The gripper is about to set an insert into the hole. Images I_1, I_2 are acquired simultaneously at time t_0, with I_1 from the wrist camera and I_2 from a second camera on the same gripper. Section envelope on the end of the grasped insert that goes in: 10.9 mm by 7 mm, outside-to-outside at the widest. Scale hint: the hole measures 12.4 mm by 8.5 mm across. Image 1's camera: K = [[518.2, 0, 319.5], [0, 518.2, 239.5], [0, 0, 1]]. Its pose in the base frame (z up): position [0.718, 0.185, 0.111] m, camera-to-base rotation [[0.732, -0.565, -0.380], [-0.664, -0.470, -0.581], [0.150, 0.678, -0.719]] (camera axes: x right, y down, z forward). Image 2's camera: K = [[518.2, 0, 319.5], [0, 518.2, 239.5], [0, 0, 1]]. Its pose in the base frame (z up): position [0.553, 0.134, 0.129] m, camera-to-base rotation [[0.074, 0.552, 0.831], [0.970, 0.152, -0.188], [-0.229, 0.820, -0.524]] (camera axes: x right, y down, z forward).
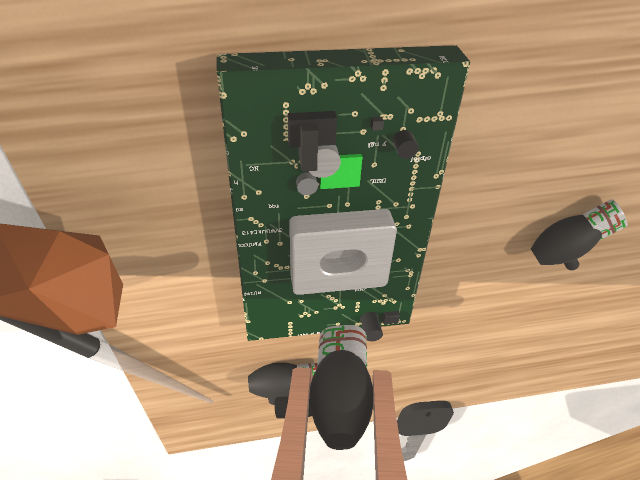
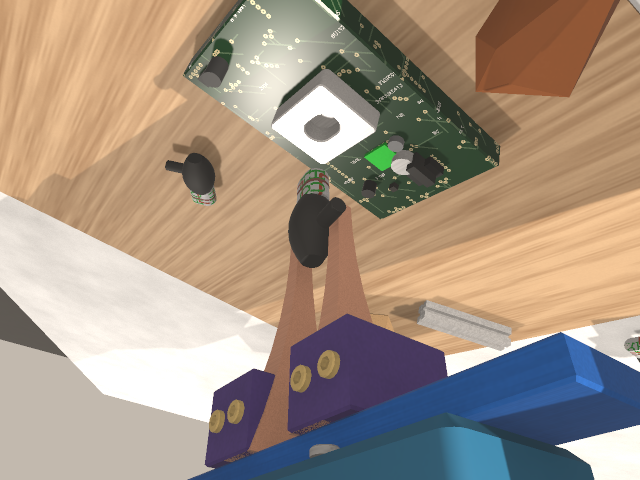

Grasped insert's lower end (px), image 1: (342, 335)
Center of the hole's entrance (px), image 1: (343, 262)
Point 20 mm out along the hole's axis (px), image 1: (358, 322)
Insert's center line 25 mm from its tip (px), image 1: (340, 431)
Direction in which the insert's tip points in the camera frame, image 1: [0.05, -0.58, 0.81]
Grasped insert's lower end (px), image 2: (313, 180)
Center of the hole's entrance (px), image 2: (321, 128)
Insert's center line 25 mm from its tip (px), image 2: (312, 253)
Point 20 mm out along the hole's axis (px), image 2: (306, 177)
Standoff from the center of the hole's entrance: 23.3 mm
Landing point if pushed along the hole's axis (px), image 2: (331, 122)
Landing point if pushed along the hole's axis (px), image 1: (326, 264)
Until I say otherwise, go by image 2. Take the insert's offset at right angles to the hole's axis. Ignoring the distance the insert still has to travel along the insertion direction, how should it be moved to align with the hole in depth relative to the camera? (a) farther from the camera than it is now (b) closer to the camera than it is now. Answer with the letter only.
a
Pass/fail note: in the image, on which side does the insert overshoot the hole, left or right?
Right
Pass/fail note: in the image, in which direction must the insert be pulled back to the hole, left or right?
Left
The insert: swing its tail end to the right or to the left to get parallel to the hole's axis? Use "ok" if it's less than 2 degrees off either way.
Left
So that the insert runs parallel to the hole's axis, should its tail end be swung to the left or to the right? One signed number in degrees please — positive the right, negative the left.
-12.0
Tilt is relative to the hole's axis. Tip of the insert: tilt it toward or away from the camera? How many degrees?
Toward, 7.0°
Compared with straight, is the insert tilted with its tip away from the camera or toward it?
It's tilted with its tip away from the camera.
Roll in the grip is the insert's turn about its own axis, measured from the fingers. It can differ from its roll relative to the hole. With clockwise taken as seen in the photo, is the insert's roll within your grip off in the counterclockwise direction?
Yes
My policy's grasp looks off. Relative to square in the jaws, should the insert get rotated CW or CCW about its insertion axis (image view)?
CW
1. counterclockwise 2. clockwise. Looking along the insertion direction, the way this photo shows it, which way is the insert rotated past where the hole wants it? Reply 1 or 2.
1
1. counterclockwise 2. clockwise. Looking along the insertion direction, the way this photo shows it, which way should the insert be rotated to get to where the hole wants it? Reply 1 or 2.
2
